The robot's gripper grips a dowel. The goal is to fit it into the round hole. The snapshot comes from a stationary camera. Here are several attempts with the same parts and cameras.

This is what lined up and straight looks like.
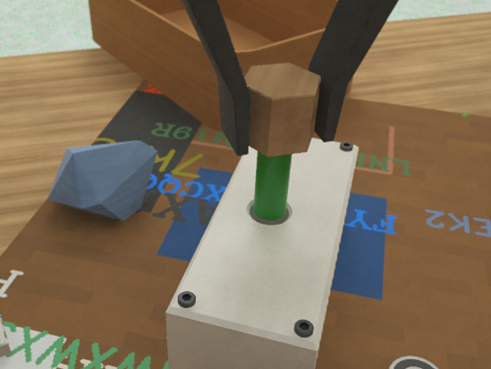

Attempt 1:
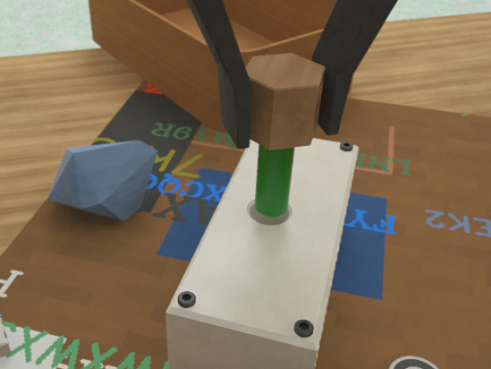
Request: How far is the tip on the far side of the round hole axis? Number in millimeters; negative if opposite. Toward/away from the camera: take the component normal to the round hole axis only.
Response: -4.7

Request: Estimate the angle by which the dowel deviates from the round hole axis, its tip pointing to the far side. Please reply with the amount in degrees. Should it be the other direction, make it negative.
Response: 0
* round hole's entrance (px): (269, 210)
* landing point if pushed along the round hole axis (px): (270, 217)

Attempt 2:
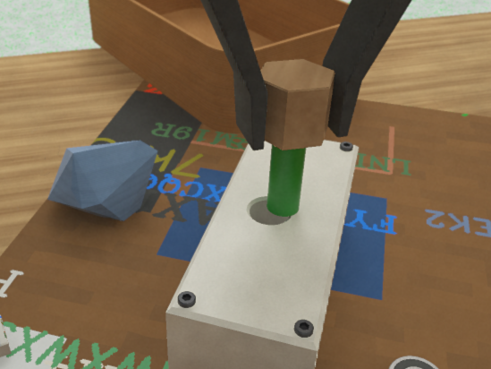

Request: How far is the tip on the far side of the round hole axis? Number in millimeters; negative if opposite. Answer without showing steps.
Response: 2.6

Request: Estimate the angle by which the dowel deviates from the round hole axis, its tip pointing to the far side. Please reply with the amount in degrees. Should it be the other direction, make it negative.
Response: -2
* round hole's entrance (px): (269, 210)
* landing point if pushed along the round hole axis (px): (282, 207)

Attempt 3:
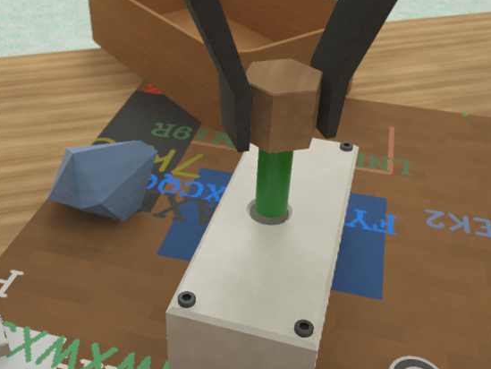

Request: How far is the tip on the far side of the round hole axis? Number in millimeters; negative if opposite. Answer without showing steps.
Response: -0.9

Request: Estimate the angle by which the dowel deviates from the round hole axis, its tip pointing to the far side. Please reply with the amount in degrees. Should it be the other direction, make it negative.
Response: 0
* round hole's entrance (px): (269, 210)
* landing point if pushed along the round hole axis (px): (270, 211)

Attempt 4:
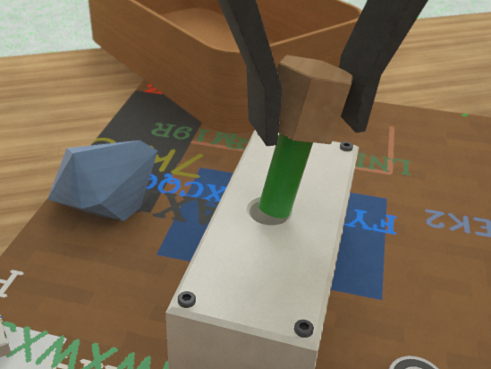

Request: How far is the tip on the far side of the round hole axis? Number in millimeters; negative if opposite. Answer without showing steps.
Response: -4.3

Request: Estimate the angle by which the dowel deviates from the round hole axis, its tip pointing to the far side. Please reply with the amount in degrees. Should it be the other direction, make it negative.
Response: -11
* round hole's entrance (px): (269, 210)
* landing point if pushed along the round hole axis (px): (273, 217)

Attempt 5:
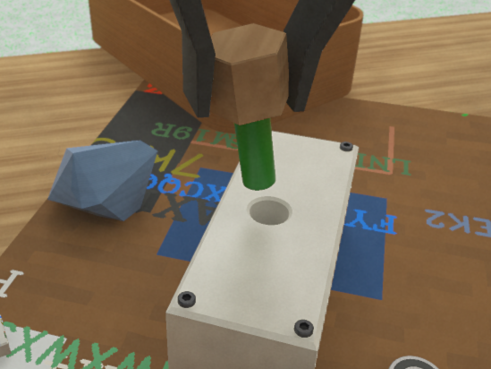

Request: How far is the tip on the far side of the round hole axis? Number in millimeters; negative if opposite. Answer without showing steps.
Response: -0.6

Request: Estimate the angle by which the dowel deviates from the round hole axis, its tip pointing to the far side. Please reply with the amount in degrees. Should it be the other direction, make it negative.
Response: 3
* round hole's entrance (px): (269, 210)
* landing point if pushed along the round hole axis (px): (256, 210)

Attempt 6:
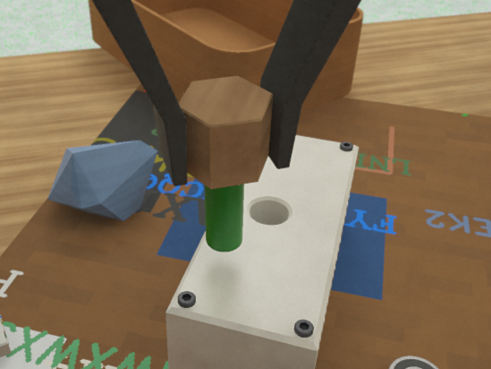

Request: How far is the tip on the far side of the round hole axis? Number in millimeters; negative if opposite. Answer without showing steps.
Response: -29.1

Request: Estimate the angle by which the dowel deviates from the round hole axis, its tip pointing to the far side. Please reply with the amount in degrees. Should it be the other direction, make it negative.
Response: 3
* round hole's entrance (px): (269, 210)
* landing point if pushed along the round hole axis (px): (223, 257)

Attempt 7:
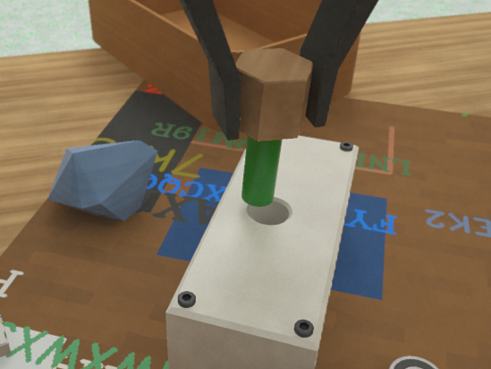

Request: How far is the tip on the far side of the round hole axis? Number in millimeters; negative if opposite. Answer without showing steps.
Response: 2.2

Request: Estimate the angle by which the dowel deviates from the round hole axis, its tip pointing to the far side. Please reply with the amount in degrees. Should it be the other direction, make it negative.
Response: 0
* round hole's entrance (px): (269, 210)
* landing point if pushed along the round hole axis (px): (256, 205)
